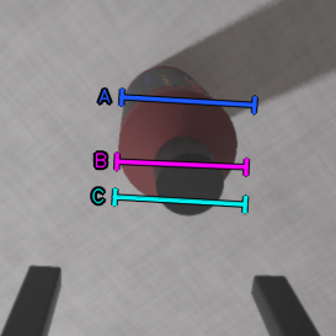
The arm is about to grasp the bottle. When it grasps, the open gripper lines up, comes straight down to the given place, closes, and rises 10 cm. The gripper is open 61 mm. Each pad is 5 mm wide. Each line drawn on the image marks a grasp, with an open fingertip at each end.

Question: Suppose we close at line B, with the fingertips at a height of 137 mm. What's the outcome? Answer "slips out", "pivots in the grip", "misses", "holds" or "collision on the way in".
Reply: holds
